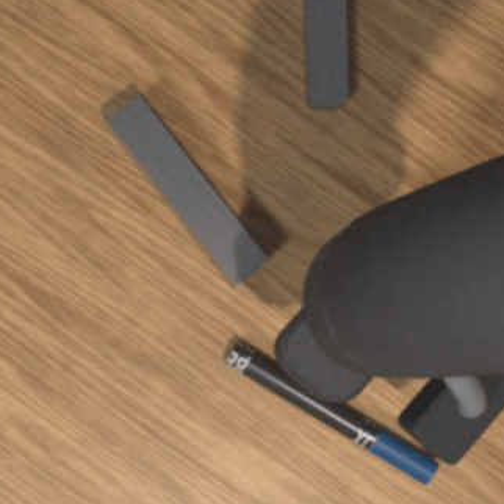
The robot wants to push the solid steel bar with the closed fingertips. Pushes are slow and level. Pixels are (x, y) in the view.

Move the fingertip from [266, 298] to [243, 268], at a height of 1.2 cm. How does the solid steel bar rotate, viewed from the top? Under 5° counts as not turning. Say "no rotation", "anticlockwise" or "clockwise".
no rotation
